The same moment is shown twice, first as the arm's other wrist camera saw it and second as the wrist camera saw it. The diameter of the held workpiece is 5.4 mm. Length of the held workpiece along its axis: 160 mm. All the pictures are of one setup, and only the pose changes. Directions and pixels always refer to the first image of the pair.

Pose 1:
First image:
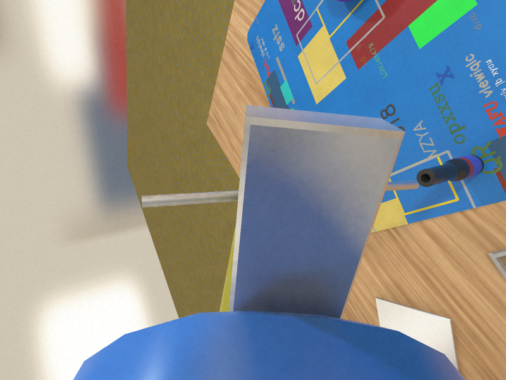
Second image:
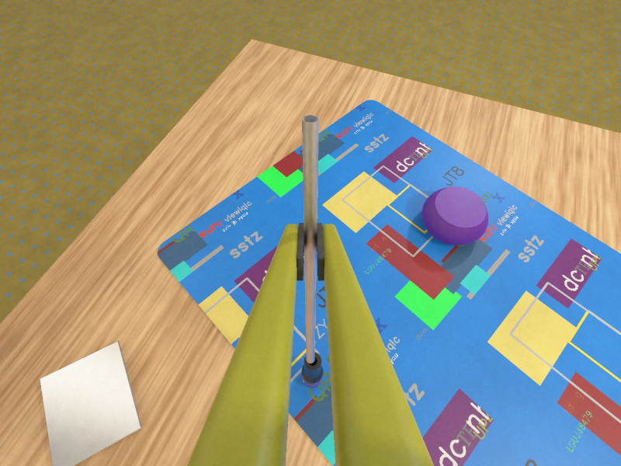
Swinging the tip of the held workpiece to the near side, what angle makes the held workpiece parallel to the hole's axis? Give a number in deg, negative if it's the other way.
-12

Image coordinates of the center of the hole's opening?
x=425, y=178

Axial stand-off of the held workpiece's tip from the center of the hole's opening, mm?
13.9 mm

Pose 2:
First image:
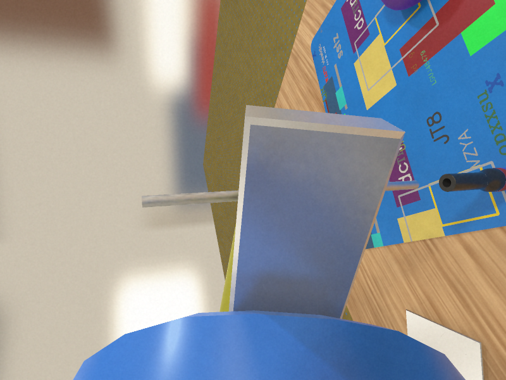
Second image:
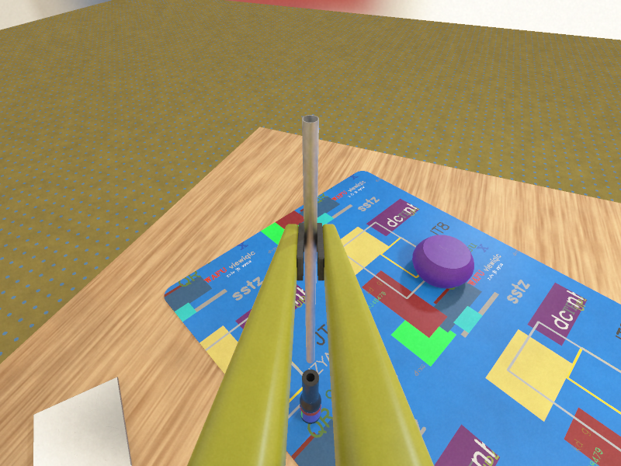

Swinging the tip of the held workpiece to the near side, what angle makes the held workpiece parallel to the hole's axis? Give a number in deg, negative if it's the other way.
0

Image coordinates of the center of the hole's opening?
x=446, y=182

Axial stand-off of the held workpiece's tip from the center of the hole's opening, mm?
26.7 mm

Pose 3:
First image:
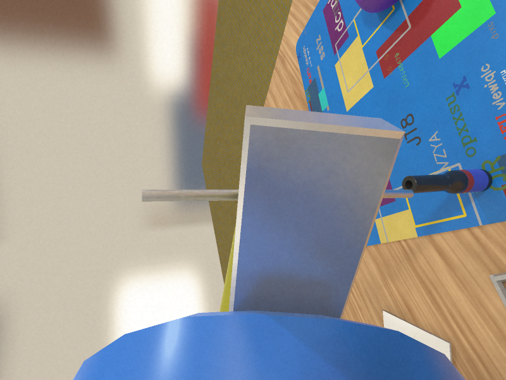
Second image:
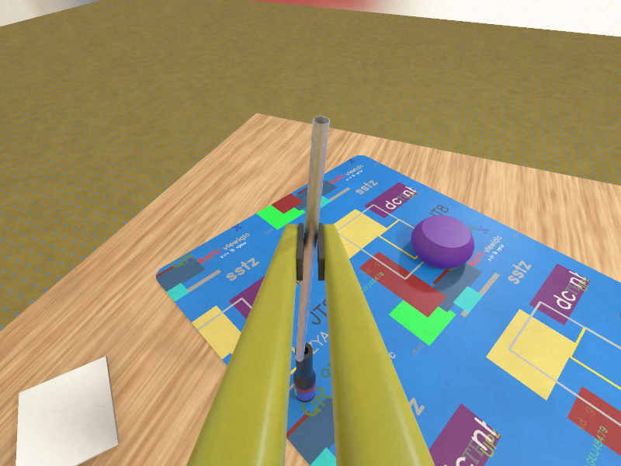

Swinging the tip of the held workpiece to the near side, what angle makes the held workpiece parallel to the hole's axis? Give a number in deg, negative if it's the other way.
2

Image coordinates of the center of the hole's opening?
x=408, y=184

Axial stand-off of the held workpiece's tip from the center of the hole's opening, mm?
4.8 mm

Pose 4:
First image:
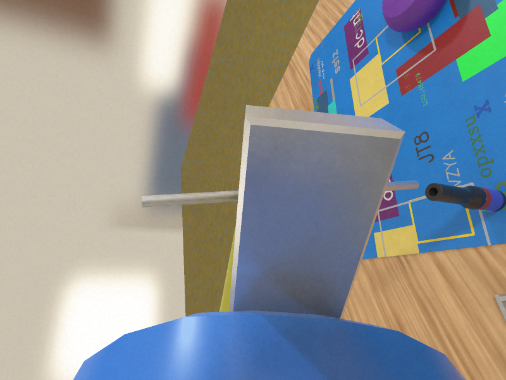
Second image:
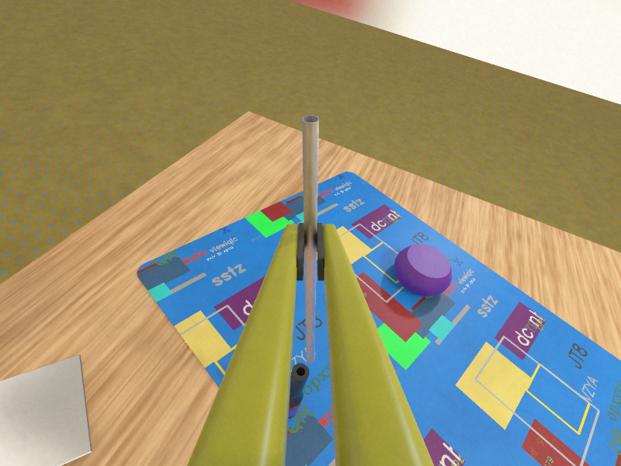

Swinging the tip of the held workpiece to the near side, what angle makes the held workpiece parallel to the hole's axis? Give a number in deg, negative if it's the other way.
-4

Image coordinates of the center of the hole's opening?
x=433, y=191

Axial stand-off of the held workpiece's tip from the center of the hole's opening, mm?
19.7 mm
